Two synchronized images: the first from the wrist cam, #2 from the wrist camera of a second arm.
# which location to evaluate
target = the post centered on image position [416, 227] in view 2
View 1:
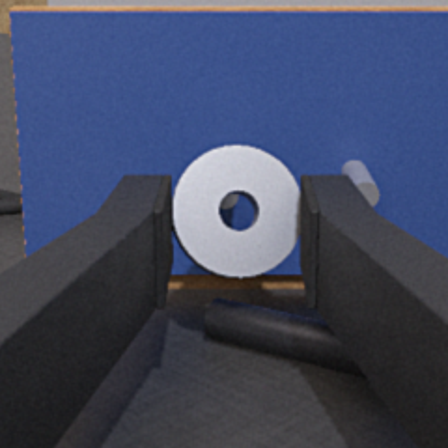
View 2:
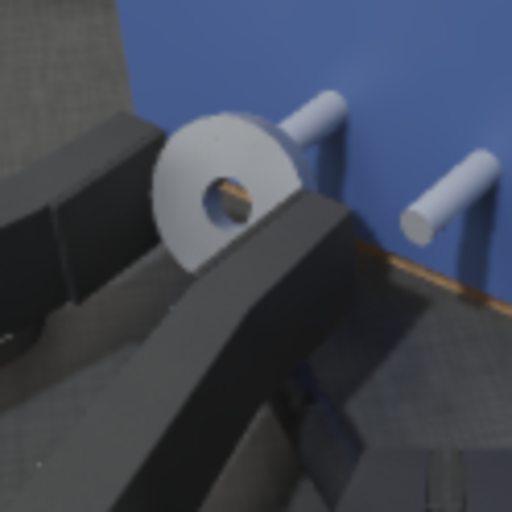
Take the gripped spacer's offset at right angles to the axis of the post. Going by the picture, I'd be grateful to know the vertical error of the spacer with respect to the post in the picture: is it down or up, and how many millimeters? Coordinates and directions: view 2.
Up, 21 mm

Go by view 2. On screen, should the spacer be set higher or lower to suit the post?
lower

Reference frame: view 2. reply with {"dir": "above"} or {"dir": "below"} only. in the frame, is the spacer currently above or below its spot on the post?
{"dir": "above"}

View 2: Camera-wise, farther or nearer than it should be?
Farther

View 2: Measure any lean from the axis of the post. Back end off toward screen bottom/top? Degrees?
Toward screen top, 8°

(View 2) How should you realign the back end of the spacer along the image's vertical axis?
Tilt it down

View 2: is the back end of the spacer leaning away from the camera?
no

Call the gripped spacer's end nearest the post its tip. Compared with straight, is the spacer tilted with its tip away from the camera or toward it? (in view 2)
It's tilted with its tip away from the camera.
